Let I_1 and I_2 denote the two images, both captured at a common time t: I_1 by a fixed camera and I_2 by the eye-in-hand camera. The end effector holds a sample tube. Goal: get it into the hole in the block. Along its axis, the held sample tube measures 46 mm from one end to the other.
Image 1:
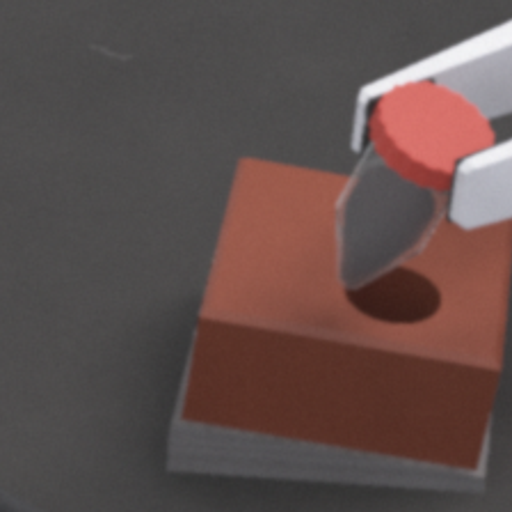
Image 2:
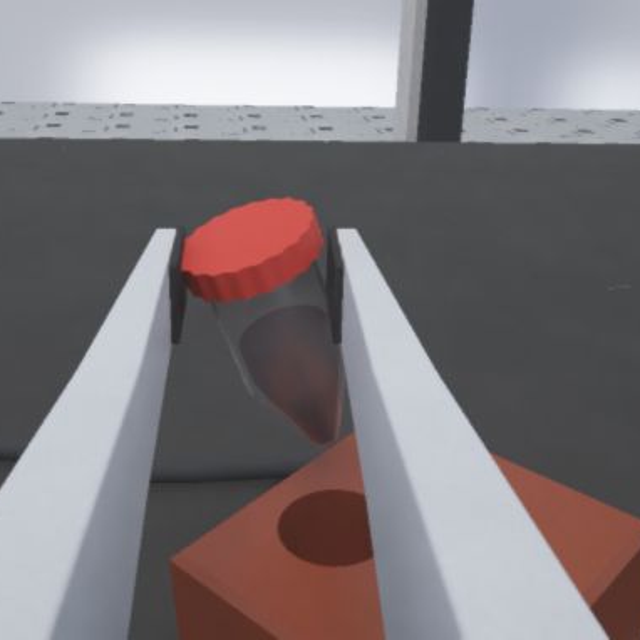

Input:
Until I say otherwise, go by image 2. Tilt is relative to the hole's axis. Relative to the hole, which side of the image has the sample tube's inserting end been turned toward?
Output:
Right
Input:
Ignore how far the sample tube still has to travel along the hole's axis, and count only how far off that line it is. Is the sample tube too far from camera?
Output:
Yes
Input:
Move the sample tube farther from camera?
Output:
No
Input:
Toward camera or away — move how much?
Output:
14.2 mm toward the camera.
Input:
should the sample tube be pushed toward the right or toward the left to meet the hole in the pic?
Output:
toward the right
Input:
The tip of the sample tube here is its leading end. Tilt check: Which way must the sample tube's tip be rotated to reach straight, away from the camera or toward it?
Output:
The tip must be rotated 5° toward the camera.
